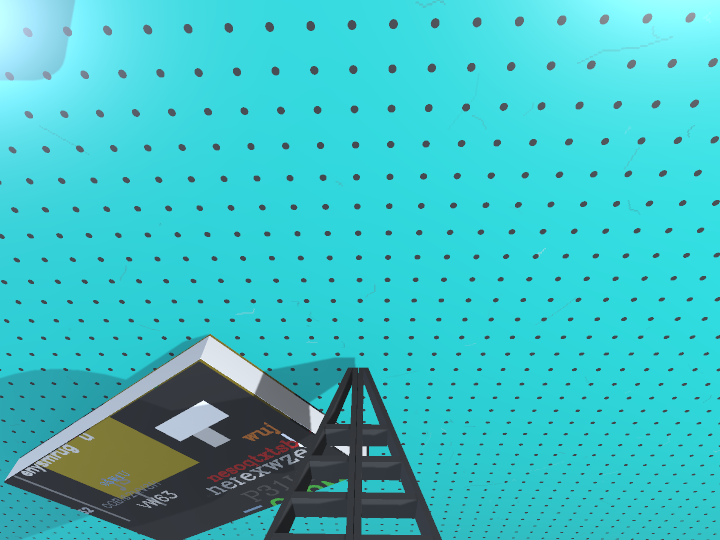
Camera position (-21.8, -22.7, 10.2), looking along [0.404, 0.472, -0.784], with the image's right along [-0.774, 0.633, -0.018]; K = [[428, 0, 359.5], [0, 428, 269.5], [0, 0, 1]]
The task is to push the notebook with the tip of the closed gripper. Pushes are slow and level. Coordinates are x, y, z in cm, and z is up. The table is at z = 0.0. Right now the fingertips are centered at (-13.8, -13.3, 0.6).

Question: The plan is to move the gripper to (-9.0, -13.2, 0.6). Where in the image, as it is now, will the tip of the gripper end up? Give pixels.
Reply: (267, 422)

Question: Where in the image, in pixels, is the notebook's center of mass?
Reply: (184, 463)

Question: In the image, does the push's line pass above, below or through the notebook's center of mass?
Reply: Through it

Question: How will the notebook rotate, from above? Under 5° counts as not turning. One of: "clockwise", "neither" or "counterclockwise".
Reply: neither
